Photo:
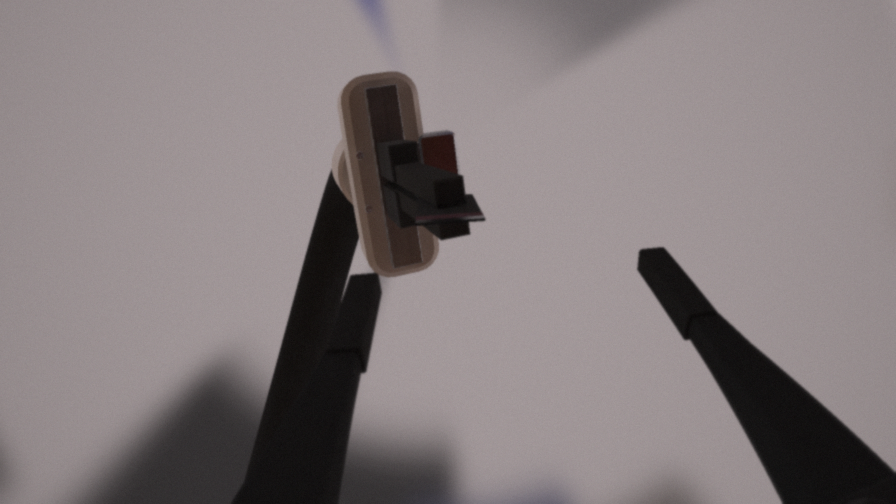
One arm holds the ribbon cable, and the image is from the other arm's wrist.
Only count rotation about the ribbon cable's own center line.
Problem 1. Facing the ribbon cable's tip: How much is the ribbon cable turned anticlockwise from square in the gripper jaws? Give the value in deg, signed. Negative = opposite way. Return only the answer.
-4

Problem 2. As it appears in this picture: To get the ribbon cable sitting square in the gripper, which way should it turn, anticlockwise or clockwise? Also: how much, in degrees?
Anticlockwise, 4 deg
